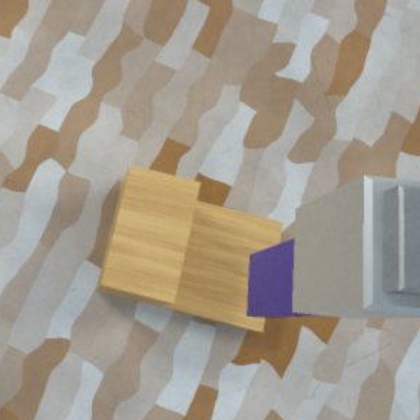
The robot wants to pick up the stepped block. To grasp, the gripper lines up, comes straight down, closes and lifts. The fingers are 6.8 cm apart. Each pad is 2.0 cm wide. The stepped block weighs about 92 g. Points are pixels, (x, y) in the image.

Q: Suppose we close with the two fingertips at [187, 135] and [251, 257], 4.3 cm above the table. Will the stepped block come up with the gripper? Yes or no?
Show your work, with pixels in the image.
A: Way in: clear.
The fingers overlap it by 1.0 cm from their tips.
They only catch its edge, so the first finger pushes it aside.
Answer: No
